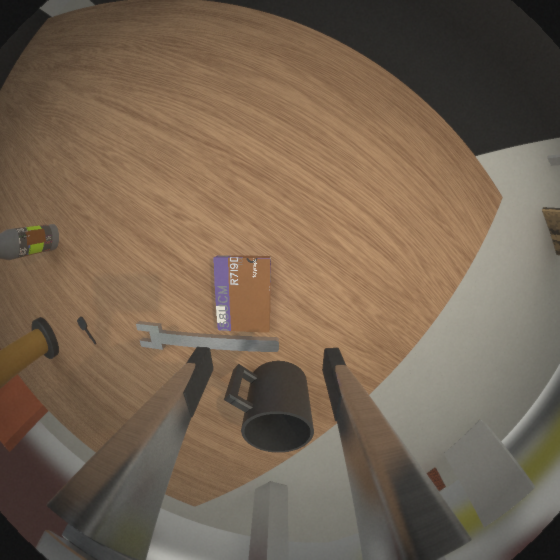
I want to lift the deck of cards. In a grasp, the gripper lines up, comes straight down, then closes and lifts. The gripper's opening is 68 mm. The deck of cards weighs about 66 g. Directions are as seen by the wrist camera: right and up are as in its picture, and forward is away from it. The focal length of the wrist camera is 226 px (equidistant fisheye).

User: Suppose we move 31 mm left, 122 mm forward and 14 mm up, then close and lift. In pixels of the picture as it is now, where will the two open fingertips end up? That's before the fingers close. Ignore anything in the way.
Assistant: [216, 309] and [275, 310]

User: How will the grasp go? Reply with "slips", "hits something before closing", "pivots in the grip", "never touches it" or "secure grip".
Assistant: secure grip

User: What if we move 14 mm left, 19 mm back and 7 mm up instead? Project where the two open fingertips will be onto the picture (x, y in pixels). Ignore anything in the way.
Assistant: [178, 355] and [303, 360]

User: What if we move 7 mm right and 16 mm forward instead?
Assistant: [227, 351] and [328, 351]
